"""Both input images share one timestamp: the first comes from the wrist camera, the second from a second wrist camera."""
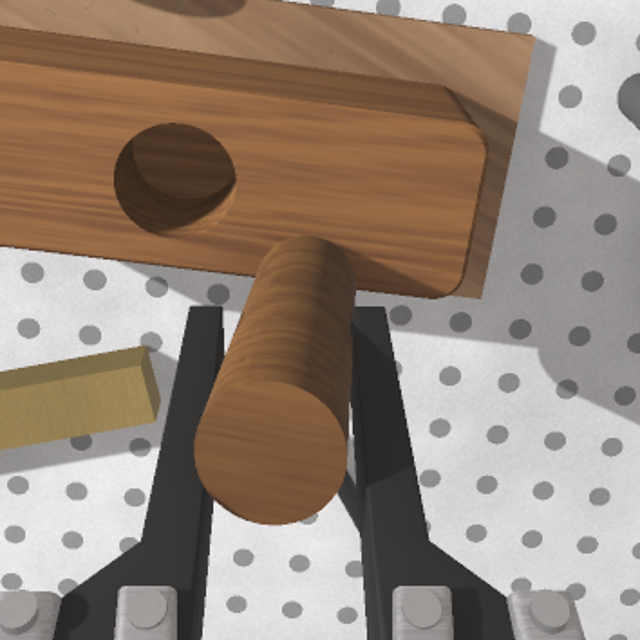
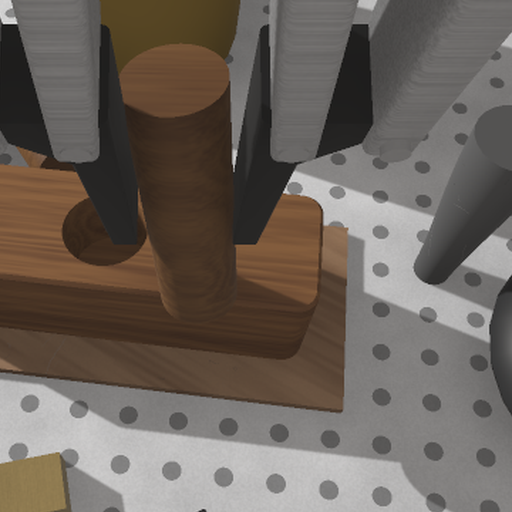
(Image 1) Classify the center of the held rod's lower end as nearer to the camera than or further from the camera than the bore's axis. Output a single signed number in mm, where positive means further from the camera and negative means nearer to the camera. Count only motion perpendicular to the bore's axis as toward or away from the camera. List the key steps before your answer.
Image 1: tip at [306, 283], bore at [175, 181]
Image 2: tip at [199, 292], bore at [105, 229]
Let g be the gap along the axis, d the offset away from image 1's camera, and s the offset to the right in image 1
s ≈ 29.6 mm
In image 1 it looks 10.8 mm out along the axis: 0.36 g + 0.91 d - 0.21 s = 10.8
In image 2 it looks -21.0 mm out along the axis: 0.58 g - 0.77 d - 0.27 s = -21.0
Solving: g = 1.6 mm, d = 18.1 mm
Answer: 18.1

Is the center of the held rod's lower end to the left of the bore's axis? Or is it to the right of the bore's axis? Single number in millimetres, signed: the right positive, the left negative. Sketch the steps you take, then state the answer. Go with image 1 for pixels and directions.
Tip at [306, 283], bore at [175, 181]
Gap along the axis ≈ 1.6 mm
Pushed straight in, it lands at [306, 280]
Its miss has a component of 143.2 px to the right
Scale that way ≈ 4.84 px/mm
Offset = 143.2 / 4.84 = 29.6 mm
Answer: 29.6

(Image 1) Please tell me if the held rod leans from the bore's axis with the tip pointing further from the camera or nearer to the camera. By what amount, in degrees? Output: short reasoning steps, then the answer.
If it were straight, the held rod would be seen about 26° from end-on
It's seen about 20° from end-on
Its rear end leans 26 - 20 = 6° nearer to the camera, so its tip points further from the camera
Answer: Further, 6°
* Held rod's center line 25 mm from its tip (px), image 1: [296, 330]
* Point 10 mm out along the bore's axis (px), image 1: [168, 199]
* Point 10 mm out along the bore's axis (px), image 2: [100, 208]
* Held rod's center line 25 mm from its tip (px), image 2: [191, 231]
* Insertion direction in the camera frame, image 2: [0.00, 0.42, 0.91]
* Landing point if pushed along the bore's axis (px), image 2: [198, 294]

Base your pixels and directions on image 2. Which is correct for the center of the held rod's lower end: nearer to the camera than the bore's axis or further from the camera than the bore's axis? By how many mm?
Nearer, 24.3 mm

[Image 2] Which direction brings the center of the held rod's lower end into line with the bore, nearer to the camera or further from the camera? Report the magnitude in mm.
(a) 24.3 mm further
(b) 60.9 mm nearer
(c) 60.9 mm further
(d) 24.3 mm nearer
a
